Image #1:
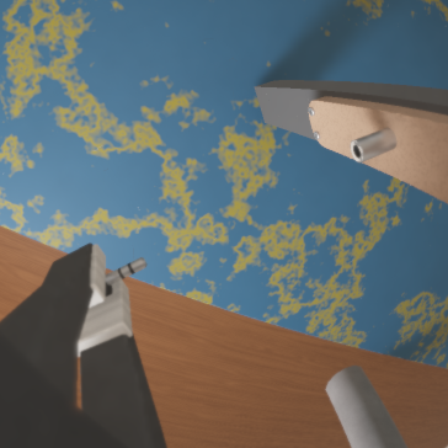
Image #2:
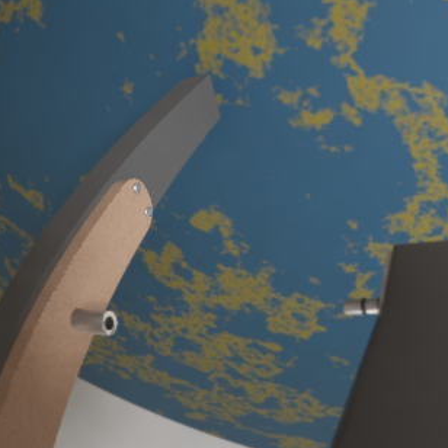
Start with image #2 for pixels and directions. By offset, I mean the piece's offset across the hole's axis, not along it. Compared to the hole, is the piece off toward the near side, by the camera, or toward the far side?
Toward the near side, 8.6 mm.
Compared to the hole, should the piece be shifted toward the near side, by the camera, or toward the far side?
Toward the far side, 8.6 mm.
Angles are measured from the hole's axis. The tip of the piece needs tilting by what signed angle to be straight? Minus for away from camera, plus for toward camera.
+9°
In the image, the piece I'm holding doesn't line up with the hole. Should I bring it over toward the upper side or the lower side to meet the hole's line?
lower
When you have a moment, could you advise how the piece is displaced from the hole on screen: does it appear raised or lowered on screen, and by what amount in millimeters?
Raised, 6.0 mm
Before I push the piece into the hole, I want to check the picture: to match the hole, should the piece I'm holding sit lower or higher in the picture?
lower
